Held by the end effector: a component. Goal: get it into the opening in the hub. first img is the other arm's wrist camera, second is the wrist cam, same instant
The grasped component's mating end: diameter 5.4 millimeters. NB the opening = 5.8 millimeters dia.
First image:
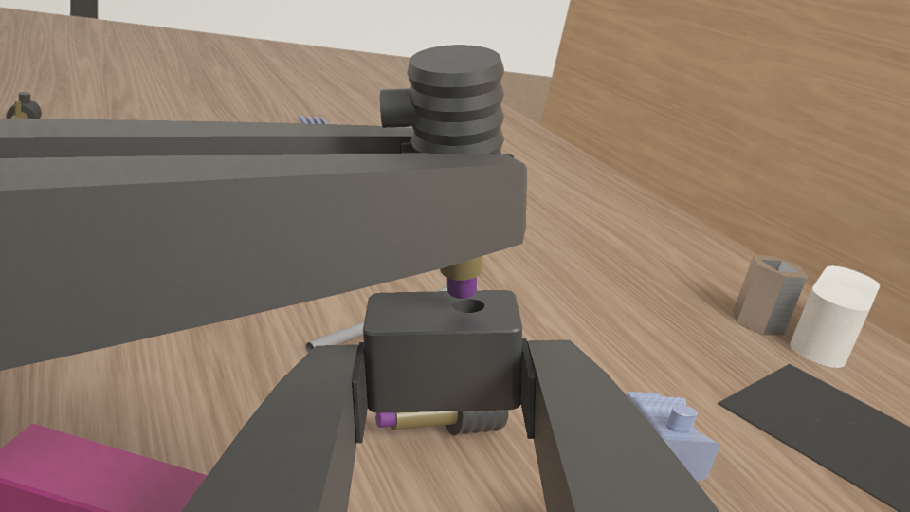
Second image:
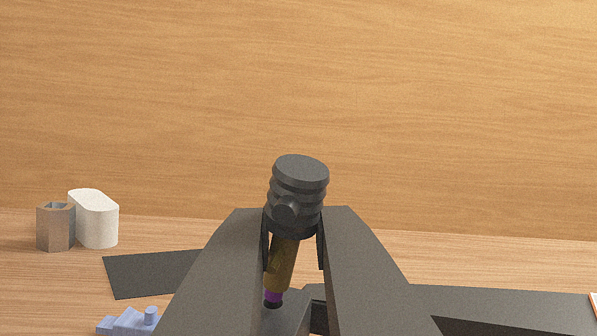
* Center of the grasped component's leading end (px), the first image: (462,290)
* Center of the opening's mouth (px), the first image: (468,305)
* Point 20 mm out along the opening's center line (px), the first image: (467,201)
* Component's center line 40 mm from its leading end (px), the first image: (455,77)
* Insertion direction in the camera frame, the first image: [0.01, 0.93, 0.38]
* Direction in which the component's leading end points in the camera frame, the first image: [0.03, 0.85, 0.52]
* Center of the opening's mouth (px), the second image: (272,302)
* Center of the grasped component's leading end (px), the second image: (273,296)
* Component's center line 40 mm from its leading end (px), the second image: (300,177)
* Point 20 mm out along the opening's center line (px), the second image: (274,244)
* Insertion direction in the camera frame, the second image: [-0.04, 0.91, 0.40]
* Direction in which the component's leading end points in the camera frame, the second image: [-0.19, 0.87, 0.45]
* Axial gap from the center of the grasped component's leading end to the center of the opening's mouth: 3 mm
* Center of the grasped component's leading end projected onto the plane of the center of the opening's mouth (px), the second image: (272,305)
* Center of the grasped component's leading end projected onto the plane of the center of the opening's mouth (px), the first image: (462,306)

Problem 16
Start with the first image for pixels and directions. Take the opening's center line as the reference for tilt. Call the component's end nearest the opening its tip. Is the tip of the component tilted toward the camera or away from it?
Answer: away

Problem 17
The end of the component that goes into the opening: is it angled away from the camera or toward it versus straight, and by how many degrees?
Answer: Away from the camera, 9°

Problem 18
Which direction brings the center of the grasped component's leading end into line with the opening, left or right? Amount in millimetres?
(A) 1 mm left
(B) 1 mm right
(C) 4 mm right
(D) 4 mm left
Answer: B

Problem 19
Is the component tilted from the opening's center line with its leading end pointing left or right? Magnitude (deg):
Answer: Right, 1°

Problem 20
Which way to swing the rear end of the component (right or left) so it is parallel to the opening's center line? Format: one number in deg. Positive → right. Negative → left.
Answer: 1
